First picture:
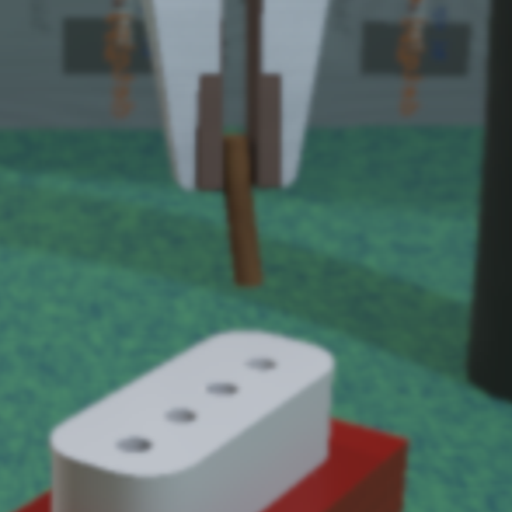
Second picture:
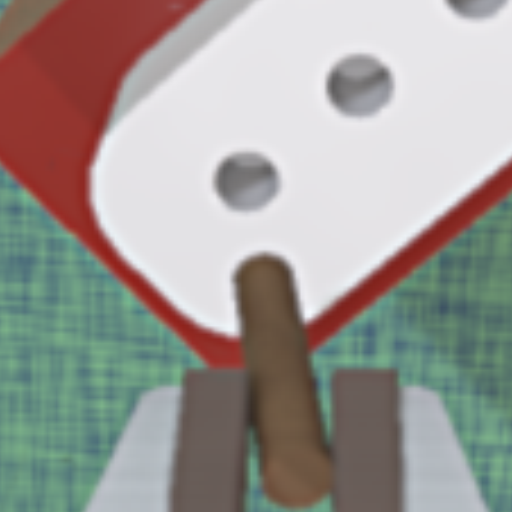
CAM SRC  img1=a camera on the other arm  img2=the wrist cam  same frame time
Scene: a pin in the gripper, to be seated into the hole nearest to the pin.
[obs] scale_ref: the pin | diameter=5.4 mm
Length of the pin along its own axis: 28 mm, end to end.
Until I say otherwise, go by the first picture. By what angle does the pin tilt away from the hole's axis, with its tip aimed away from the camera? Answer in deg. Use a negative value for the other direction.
-5

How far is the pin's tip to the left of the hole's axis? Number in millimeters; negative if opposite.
2.9

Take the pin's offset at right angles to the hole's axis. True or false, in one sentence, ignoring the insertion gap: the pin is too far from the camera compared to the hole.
True, it is too far from the camera.

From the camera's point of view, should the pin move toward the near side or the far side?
Toward the near side.
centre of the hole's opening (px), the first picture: (261, 363)
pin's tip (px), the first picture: (249, 283)
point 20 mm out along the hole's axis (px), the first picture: (265, 264)
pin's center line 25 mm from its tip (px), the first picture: (233, 152)
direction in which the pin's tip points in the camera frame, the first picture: [0.08, 0.94, 0.34]
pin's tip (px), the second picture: (263, 279)
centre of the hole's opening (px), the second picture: (246, 183)
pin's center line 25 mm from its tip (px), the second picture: (293, 455)
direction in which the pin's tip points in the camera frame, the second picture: [-0.12, -0.45, 0.89]
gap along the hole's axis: 15.1 mm
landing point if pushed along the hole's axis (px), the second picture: (268, 213)
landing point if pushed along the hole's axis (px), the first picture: (246, 358)
